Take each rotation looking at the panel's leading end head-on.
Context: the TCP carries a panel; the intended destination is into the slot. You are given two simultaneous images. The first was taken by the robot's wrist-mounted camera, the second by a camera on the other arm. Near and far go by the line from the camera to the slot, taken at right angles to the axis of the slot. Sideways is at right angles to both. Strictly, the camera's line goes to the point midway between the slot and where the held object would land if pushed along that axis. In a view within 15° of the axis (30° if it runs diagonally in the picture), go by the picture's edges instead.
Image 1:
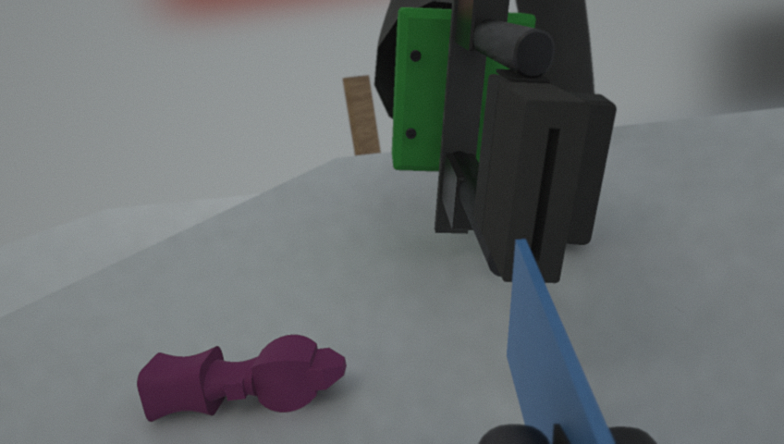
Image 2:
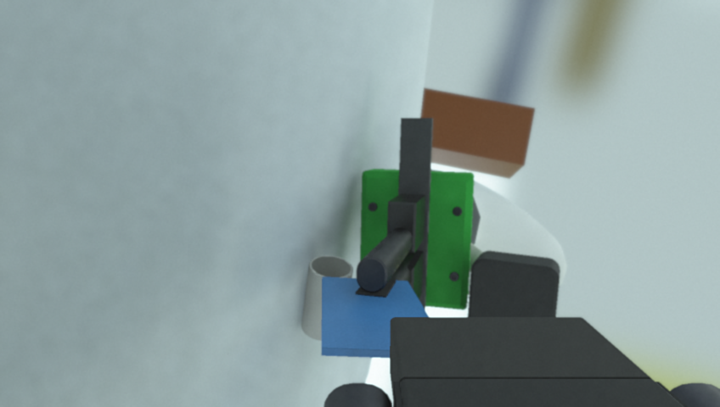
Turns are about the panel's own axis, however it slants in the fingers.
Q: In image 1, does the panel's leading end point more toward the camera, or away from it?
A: Away
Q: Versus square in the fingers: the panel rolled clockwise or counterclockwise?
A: Clockwise
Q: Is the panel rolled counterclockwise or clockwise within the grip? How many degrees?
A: Clockwise, 3°
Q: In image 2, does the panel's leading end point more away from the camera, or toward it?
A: Toward
